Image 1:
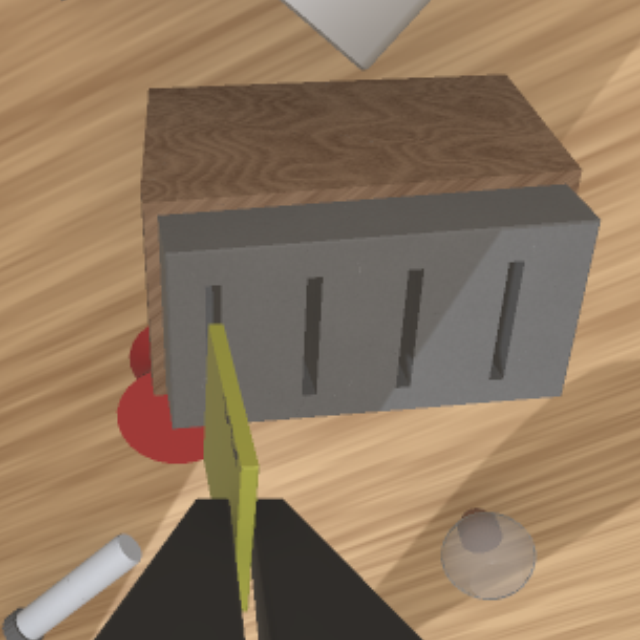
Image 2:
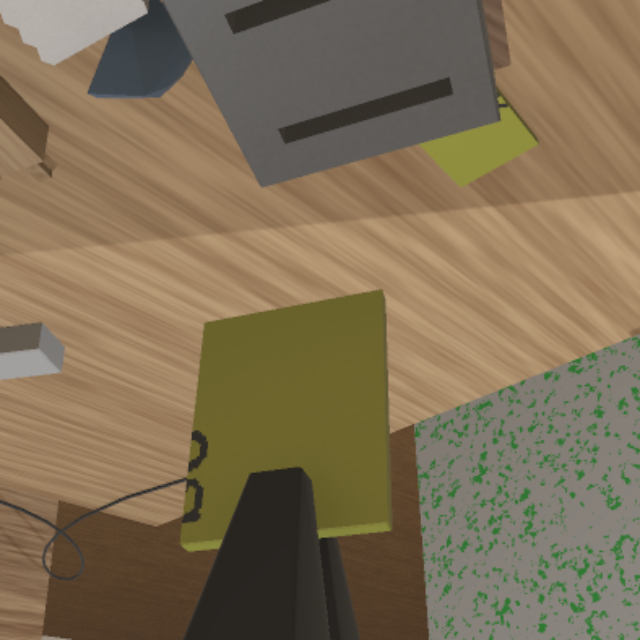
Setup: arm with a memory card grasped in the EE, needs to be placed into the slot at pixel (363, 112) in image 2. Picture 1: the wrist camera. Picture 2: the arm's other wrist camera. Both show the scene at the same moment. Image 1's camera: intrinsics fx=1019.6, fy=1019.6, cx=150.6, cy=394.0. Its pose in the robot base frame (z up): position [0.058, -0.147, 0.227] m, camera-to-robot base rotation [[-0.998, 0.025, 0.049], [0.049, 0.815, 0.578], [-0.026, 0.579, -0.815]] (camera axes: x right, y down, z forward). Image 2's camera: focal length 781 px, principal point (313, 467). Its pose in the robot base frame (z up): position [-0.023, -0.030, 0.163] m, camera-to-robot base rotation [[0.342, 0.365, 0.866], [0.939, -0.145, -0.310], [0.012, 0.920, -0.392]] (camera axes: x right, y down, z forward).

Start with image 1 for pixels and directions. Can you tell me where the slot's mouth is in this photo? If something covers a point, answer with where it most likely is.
(213, 346)
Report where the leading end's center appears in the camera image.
(212, 393)
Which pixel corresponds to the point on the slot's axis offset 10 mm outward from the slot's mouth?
(221, 378)
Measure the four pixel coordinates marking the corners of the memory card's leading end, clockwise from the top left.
(208, 323), (223, 323), (216, 456), (203, 457)
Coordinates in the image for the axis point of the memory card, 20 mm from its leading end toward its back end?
(231, 480)
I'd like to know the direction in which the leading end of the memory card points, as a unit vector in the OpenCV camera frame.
[-0.07, -0.57, 0.82]
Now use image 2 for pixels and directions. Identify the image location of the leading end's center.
(292, 310)
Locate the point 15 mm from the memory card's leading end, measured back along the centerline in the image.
(288, 408)
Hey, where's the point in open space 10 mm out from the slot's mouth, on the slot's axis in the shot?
(364, 161)
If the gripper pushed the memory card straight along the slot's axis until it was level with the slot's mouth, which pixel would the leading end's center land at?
(299, 154)
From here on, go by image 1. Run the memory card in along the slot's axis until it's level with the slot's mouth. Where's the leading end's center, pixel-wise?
(191, 294)
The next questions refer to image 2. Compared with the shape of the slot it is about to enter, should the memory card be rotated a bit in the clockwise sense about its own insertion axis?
No
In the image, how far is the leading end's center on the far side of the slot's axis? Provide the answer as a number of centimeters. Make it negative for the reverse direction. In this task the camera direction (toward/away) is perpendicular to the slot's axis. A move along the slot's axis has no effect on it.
+0.7
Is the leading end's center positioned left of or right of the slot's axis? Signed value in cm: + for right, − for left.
-0.9
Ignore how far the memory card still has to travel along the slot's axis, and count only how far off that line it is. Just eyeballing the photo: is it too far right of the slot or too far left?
It's too far left.
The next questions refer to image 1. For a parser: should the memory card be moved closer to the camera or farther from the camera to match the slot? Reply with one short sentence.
It should be moved farther from the camera.
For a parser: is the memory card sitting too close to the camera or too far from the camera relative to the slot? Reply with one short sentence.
It is too close to the camera.
